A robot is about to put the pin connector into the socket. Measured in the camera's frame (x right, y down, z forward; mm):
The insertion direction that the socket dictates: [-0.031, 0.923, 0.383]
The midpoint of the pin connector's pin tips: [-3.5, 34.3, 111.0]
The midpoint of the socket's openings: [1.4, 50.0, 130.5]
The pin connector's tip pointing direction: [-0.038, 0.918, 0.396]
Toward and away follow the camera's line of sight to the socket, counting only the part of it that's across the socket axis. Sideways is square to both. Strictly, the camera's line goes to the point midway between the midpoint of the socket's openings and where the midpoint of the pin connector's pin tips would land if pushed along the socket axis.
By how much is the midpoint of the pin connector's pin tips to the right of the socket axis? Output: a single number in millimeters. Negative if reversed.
-5
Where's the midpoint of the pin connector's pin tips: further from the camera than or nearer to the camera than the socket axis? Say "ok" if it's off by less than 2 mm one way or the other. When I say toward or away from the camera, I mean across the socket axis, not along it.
Nearer
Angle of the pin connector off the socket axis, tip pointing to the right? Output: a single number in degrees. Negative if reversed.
-0.5
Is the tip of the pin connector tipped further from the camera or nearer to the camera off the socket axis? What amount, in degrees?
0.8° further
